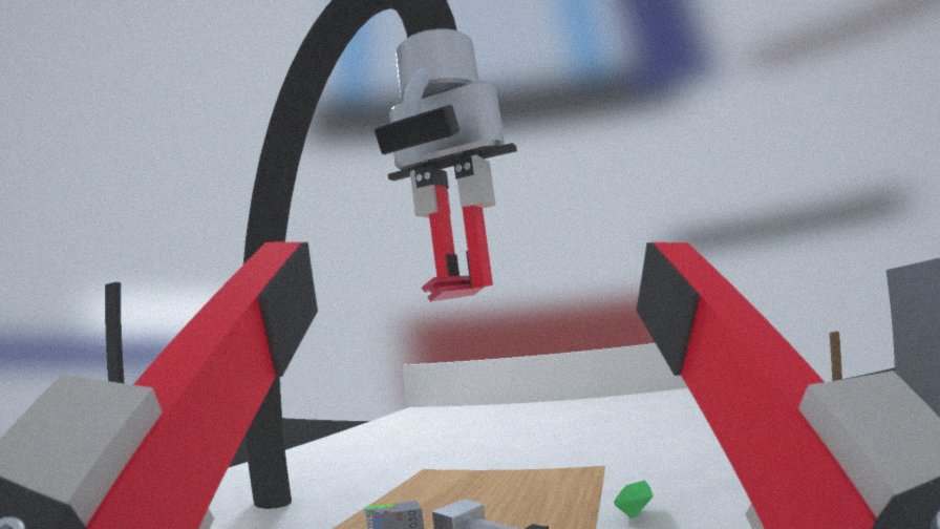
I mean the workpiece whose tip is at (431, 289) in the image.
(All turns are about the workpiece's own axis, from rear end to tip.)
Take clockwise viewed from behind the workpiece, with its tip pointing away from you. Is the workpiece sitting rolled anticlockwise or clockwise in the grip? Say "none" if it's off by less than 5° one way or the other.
clockwise

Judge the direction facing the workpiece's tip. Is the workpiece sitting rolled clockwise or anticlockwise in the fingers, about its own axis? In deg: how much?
28° anticlockwise

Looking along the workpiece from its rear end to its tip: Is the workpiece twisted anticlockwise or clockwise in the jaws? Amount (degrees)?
28° clockwise

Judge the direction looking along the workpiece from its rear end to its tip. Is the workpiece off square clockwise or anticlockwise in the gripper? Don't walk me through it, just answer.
clockwise
